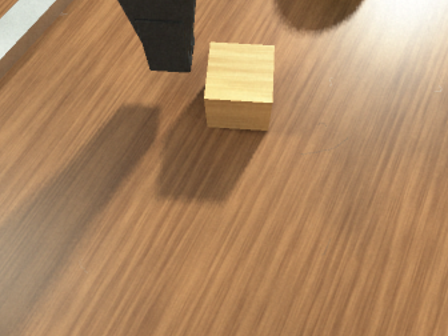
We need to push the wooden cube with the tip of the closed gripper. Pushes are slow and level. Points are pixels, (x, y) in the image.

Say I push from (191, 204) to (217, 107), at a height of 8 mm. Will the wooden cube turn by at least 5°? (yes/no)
yes
